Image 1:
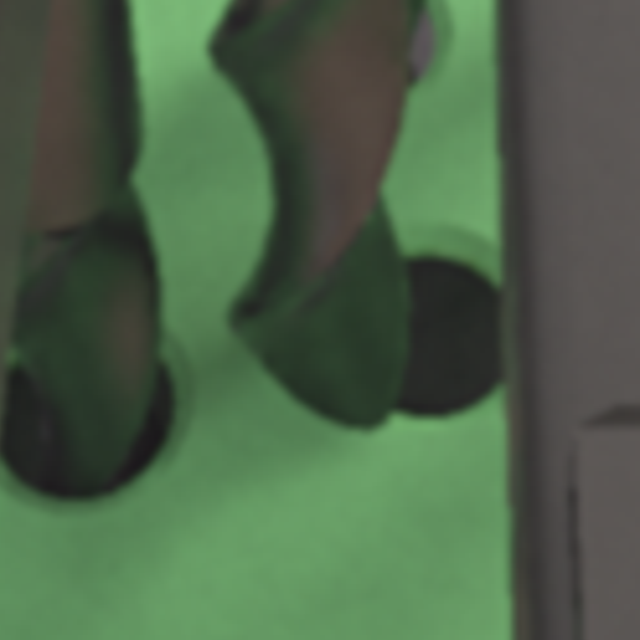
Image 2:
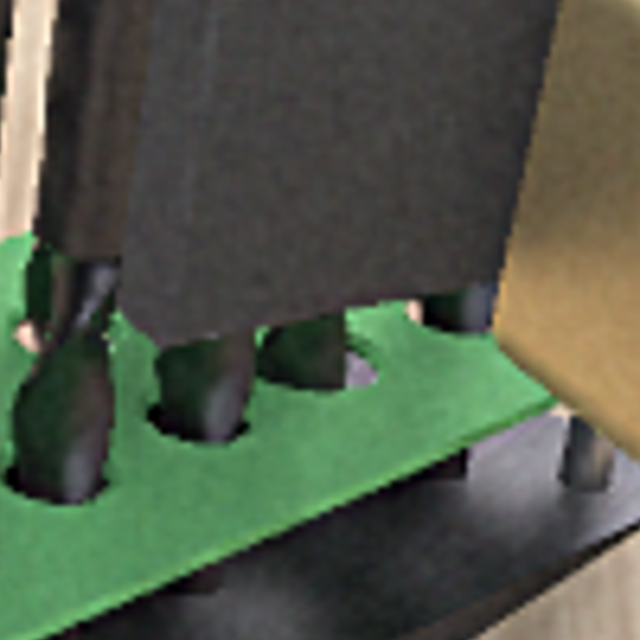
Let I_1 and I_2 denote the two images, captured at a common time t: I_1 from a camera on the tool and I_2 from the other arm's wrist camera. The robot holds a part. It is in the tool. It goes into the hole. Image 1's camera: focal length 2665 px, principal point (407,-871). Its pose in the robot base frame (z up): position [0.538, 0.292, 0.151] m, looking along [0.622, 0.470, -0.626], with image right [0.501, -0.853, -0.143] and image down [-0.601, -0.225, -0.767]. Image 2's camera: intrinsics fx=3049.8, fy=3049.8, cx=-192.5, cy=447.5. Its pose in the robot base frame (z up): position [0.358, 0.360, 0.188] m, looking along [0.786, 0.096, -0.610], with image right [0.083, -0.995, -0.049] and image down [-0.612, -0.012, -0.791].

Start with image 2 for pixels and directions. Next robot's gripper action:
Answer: Move the part 2.7 mm to the right and 5.2 mm away from the viewer. Then guide it straight in.
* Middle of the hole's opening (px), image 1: (428,323)
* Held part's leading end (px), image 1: (318,367)
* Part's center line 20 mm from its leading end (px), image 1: (311,139)
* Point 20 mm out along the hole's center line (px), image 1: (430,92)
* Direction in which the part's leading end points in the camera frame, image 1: [0.00, 0.79, 0.61]
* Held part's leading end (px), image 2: (296,378)
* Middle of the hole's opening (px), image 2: (330,357)
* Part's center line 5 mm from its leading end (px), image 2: (305,330)
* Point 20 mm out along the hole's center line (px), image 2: (366,160)
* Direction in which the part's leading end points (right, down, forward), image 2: [-0.07, 0.84, 0.54]
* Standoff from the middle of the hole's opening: 0.2 mm
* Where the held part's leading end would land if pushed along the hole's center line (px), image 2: (296,380)
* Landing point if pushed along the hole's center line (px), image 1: (318,369)

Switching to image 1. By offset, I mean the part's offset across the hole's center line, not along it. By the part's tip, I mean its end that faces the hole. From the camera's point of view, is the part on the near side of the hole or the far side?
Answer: The near side.
